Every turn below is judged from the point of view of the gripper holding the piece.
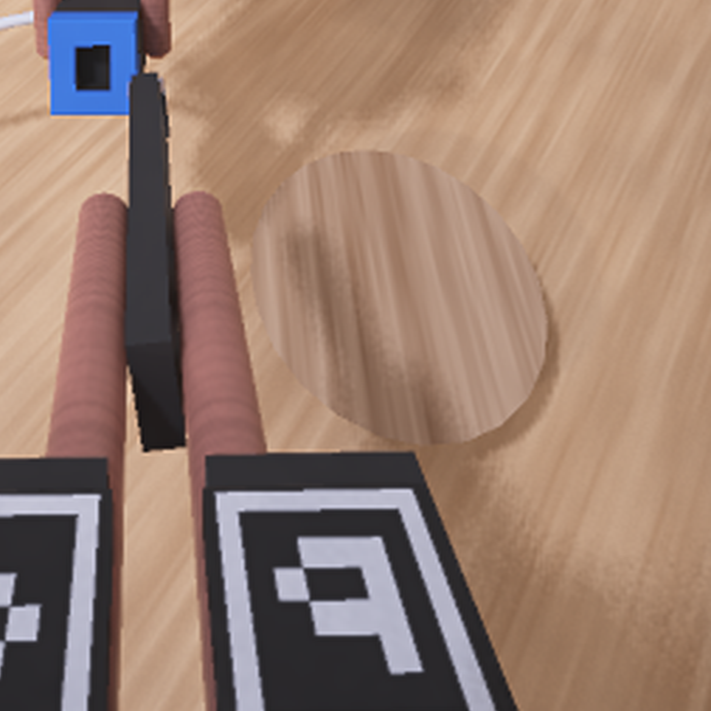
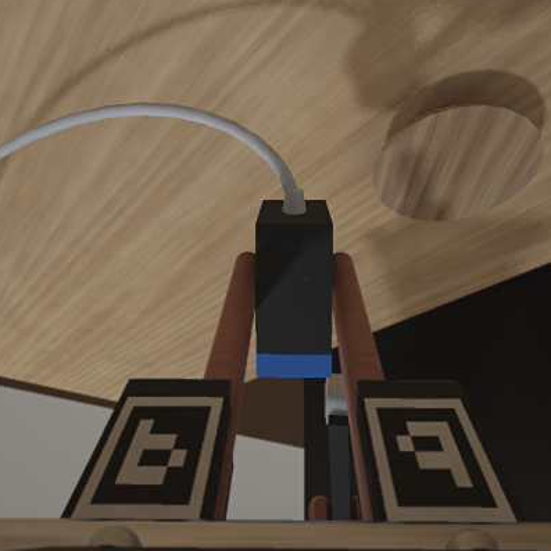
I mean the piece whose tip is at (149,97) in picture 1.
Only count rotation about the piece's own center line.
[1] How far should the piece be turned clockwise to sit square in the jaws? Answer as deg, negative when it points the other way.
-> 6
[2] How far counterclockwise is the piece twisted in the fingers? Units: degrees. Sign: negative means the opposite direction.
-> 6
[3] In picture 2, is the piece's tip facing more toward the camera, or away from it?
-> Toward
